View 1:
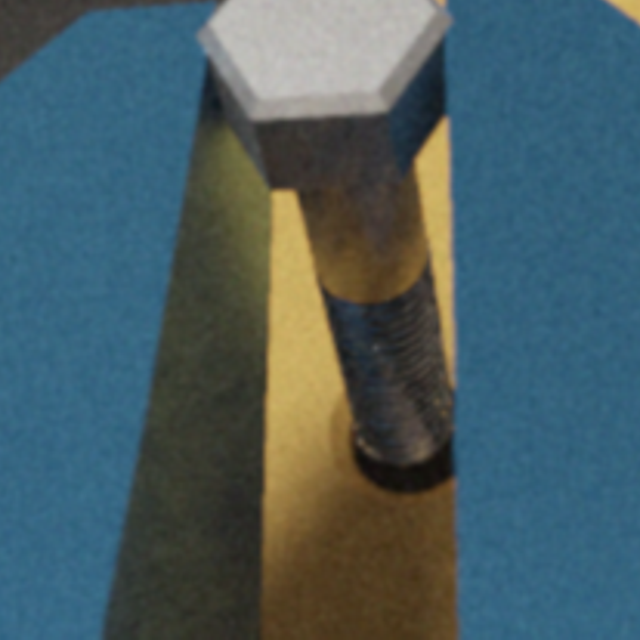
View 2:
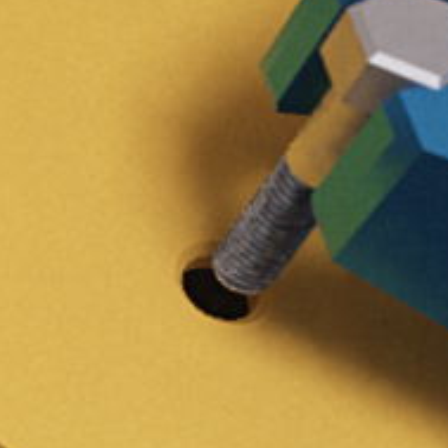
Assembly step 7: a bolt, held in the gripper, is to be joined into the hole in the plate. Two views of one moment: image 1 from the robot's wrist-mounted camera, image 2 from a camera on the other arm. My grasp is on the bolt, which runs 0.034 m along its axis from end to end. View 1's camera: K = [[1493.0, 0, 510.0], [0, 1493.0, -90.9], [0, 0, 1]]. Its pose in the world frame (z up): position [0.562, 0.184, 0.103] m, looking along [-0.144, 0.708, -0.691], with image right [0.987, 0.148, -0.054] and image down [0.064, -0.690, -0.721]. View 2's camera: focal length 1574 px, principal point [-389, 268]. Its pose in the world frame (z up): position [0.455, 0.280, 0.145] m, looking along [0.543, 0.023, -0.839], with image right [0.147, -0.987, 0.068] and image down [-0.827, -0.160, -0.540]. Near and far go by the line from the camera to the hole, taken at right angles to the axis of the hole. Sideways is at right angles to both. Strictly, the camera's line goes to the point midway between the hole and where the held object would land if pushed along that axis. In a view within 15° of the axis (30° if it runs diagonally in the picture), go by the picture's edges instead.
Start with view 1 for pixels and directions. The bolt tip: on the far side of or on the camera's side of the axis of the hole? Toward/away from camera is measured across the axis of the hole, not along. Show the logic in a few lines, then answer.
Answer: View 1: leading end at [404, 418], hole at [410, 425]
View 2: leading end at [241, 269], hole at [224, 281]
Let g be the gap along the axis, d the offset away from view 1's camera, and s the offset to the right in view 1
s ≈ -0.2 mm
In view 1 it looks 0.4 mm out along the axis: 0.47 g + 0.88 d = 0.4
In view 2 it looks 1.8 mm out along the axis: 0.65 g - 0.61 d + 0.45 s = 1.8
Solving: g = 2.2 mm, d = -0.7 mm
Final answer: camera's side
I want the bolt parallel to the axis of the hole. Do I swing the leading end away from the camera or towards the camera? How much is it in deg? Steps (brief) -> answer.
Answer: If it were straight, the bolt would be seen about 28° from end-on
It's seen about 28° from end-on
Its top leans 28 - 28 = 0°
Final answer: 0°
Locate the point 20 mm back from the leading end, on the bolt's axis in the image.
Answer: [363, 216]
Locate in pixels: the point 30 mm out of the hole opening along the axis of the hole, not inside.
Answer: [342, 104]
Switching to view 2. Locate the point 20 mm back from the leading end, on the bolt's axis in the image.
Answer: [335, 142]
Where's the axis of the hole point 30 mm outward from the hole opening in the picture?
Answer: [370, 85]
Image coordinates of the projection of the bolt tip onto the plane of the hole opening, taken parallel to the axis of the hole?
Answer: [231, 282]
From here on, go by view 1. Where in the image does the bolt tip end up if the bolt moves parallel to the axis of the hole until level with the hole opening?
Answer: [408, 437]
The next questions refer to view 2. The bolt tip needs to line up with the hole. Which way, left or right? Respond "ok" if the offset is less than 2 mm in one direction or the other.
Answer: ok
